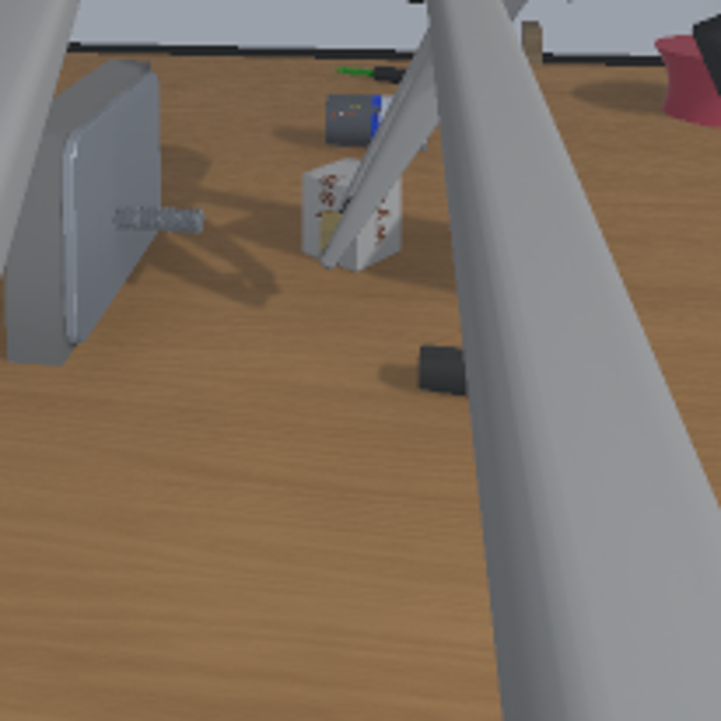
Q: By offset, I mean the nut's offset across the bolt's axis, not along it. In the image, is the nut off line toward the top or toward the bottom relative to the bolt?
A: Toward the bottom
